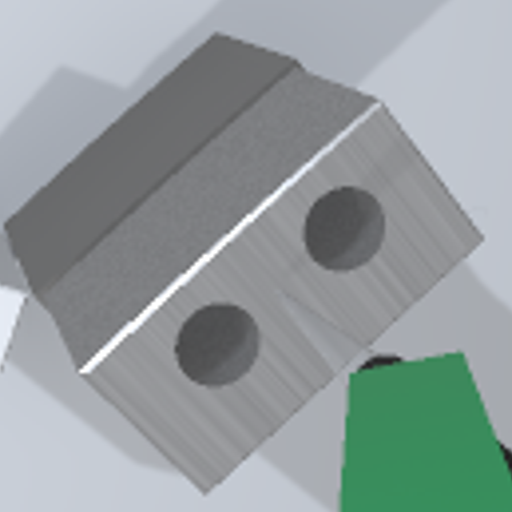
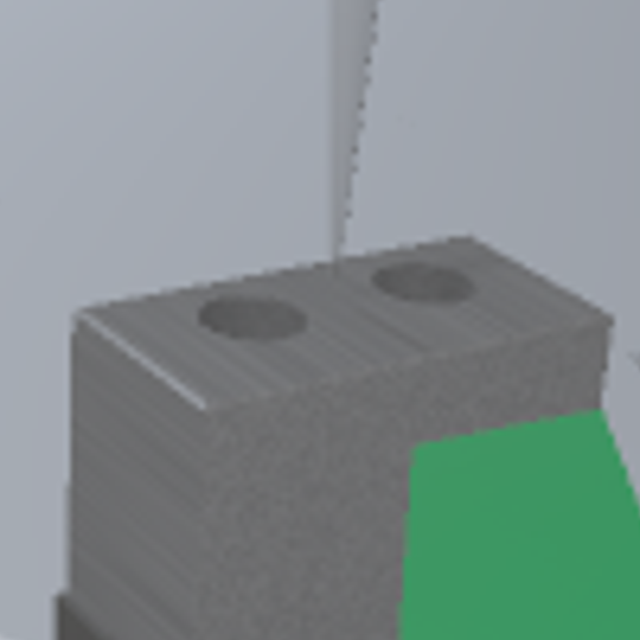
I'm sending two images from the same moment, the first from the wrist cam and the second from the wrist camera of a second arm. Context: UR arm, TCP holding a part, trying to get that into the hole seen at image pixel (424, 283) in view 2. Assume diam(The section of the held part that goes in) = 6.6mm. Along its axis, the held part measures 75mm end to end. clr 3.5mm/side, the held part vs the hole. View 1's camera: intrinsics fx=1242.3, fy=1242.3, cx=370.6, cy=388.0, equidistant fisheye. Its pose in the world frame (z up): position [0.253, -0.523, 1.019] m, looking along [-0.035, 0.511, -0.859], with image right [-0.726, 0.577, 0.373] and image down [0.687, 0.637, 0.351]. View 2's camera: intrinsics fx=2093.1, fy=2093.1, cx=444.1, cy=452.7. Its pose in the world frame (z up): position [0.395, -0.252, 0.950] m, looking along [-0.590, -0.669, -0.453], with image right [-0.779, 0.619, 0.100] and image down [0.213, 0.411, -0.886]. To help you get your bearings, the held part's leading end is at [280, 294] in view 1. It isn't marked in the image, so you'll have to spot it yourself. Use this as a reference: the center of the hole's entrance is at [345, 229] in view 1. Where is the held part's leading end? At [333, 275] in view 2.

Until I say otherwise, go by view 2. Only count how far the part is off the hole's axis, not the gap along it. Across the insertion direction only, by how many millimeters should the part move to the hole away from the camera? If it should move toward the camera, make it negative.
+8.2 mm
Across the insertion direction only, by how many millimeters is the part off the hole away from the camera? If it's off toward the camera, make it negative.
-8.2 mm
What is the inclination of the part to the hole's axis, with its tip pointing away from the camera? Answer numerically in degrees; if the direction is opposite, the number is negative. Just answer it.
-0.1
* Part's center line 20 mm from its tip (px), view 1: [324, 335]
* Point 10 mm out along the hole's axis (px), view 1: [369, 245]
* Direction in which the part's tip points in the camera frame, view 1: [-0.37, -0.35, 0.86]
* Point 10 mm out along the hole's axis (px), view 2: [431, 211]
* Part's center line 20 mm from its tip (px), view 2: [344, 122]
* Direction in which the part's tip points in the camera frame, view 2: [-0.09, 0.89, 0.45]
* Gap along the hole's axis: 3.2 mm
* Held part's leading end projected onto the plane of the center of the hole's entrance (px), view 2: [331, 299]
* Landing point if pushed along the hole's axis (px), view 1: [273, 288]
